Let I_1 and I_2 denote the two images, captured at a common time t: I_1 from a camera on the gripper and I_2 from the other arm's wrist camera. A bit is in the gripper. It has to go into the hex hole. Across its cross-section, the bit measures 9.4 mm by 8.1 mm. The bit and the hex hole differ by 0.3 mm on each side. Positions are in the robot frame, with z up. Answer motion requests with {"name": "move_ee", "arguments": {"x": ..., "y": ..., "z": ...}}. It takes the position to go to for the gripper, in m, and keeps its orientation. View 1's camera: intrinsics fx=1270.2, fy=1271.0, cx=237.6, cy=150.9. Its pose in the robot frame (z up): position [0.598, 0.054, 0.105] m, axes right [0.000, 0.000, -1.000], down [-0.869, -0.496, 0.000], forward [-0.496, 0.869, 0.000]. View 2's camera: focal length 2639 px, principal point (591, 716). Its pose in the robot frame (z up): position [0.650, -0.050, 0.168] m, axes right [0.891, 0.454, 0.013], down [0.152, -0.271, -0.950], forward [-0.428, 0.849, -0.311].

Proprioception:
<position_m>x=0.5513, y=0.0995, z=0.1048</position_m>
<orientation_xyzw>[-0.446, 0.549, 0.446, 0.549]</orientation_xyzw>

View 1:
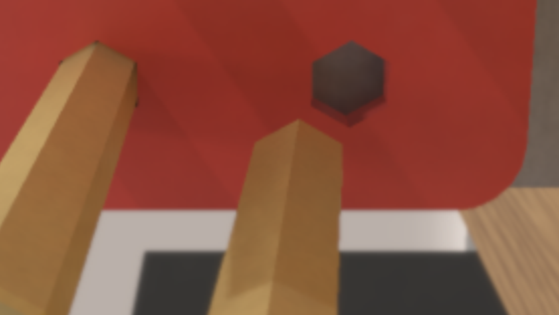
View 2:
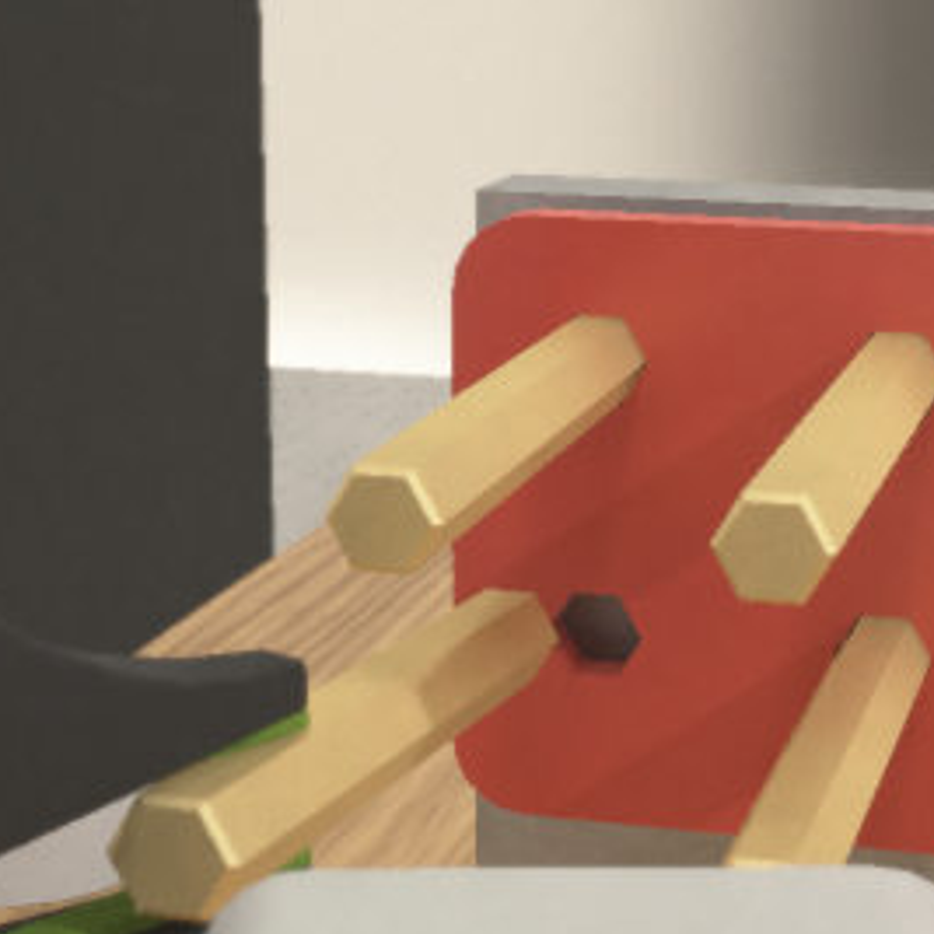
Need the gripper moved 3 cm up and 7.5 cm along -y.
{"name": "move_ee", "arguments": {"x": 0.5513, "y": 0.0245, "z": 0.1348}}

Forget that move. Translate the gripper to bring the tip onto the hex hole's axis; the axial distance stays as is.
{"name": "move_ee", "arguments": {"x": 0.5533, "y": 0.1000, "z": 0.0979}}
